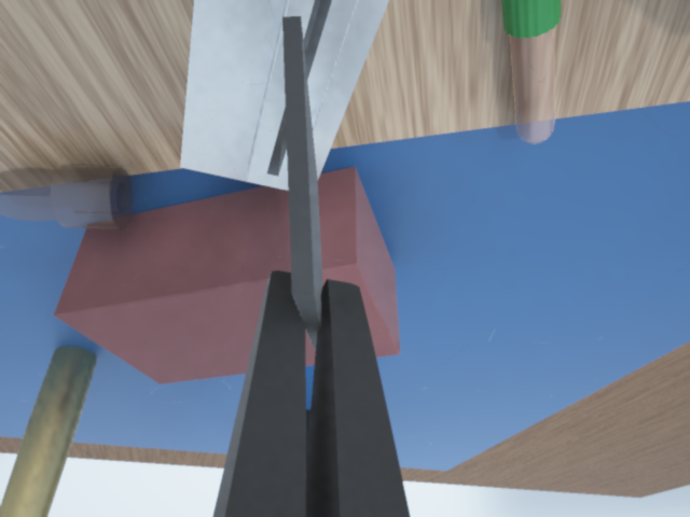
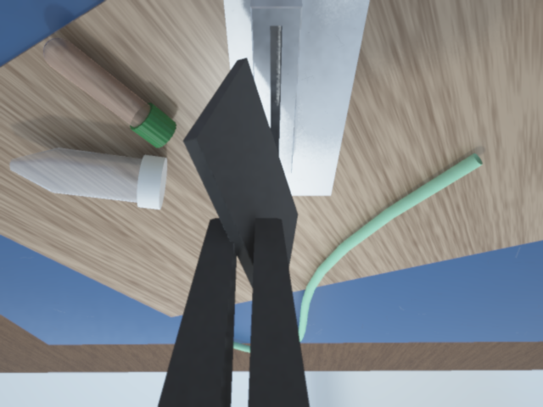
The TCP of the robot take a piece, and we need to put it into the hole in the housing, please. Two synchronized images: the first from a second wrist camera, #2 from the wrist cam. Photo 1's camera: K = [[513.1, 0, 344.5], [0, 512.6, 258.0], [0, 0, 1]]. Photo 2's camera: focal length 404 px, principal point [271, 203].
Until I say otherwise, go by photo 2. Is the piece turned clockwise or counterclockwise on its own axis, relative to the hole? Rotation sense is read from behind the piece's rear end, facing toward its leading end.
Counterclockwise

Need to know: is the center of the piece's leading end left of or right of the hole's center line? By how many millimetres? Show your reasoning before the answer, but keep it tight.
Leading end at [271, 146], hole at [275, 107]
Gap along the axis ≈ 13.3 mm
Pushed straight in, it lands at [271, 118]
Its miss has a component of 4.0 px left
Scale that way ≈ 2.9 px/mm
Offset = 4.0 / 2.9 = 1.4 mm
Final answer: 1.4 mm left

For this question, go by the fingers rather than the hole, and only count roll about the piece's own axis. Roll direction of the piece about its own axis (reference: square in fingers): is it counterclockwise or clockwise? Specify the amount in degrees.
17° counterclockwise

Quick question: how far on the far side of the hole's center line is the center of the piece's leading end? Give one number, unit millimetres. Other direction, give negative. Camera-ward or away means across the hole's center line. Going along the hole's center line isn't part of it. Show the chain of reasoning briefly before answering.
Photo 2: leading end at [271, 146], hole at [275, 107]
Photo 1: leading end at [303, 114], hole at [296, 92]
Let g be the gap along the axis, d the offset away from photo 2's camera, and s the offset to the right in photo 2
s ≈ -1.4 mm
In photo 2 it looks 12.3 mm out along the axis: 0.66 g + 0.75 d + 0.01 s = 12.3
In photo 1 it looks 4.4 mm out along the axis: 0.6 g - 0.79 d - 0.12 s = 4.4
Solving: g = 13.3 mm, d = 4.7 mm
Final answer: 4.7

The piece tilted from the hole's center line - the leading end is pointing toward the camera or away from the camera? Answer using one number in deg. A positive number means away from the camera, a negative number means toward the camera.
16

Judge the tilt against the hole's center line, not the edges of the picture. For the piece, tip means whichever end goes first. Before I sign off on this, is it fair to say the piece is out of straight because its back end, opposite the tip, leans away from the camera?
No
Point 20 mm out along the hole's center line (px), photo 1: [291, 148]
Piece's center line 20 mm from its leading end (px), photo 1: [307, 196]
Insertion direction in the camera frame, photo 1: [0.00, -0.81, 0.58]
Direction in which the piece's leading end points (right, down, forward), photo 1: [-0.06, -0.95, 0.30]
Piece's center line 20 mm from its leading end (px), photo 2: [260, 180]
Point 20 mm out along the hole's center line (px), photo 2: [275, 151]
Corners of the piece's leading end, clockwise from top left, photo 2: [237, 59], [247, 57], [298, 214], [290, 215]
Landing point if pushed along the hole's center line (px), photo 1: [306, 78]
